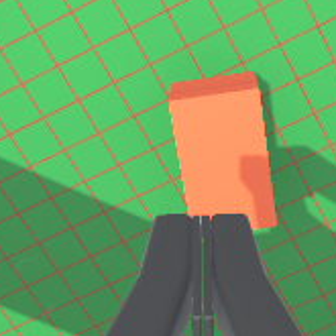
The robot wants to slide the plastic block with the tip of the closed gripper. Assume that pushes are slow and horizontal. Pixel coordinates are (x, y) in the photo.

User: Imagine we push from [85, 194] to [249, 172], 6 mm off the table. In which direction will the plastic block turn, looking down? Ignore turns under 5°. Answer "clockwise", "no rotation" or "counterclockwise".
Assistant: counterclockwise
